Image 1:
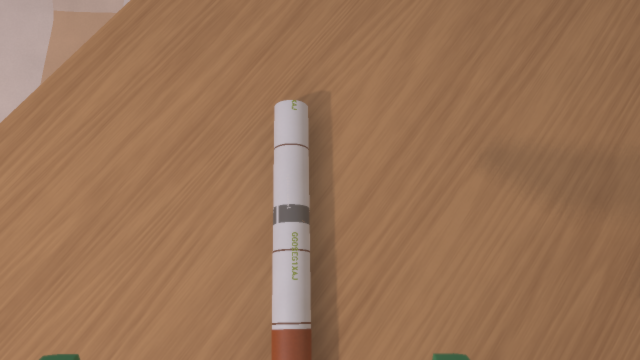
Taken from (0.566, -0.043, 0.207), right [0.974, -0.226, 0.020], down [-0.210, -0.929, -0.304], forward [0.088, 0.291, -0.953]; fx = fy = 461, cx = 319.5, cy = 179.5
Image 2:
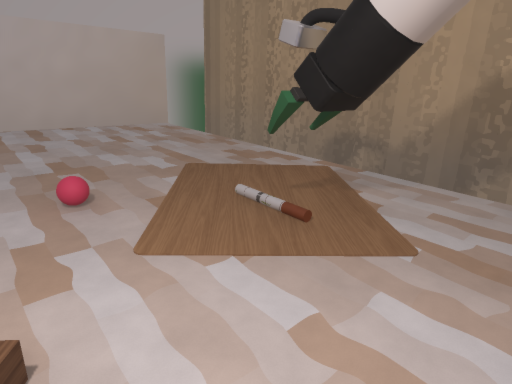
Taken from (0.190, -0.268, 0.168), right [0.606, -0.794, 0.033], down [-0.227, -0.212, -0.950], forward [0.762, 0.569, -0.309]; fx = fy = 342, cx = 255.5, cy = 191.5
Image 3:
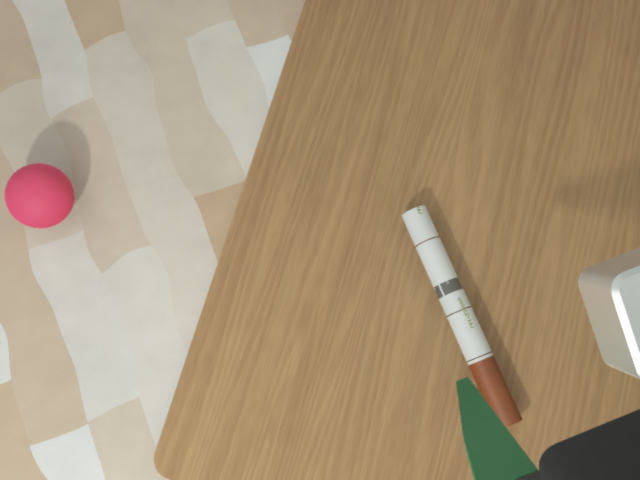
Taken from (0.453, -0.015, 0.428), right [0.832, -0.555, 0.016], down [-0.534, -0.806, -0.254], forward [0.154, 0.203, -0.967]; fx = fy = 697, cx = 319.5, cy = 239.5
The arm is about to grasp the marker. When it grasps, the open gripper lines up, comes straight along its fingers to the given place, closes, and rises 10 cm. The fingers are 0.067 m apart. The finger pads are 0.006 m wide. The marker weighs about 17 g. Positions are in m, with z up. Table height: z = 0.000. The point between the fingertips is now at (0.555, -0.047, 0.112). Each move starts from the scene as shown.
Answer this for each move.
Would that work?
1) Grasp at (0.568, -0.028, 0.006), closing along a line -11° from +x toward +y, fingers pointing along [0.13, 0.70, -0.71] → Yes
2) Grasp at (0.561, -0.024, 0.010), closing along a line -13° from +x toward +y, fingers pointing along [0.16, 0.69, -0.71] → Yes
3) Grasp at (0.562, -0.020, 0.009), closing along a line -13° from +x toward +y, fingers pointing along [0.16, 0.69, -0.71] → Yes
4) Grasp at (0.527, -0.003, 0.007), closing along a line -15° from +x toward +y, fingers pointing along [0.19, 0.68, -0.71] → No
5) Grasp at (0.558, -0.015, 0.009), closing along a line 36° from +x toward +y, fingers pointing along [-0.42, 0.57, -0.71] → No
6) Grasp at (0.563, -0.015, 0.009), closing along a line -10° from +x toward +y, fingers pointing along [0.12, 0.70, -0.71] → Yes
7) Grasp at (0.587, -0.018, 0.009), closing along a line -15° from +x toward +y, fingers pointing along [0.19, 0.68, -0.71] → Yes
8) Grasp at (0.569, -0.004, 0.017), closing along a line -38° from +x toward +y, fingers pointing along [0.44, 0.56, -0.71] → No
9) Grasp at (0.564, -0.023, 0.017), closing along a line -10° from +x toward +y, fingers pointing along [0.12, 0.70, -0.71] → No
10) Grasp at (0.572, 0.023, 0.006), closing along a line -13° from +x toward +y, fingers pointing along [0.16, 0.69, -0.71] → Yes
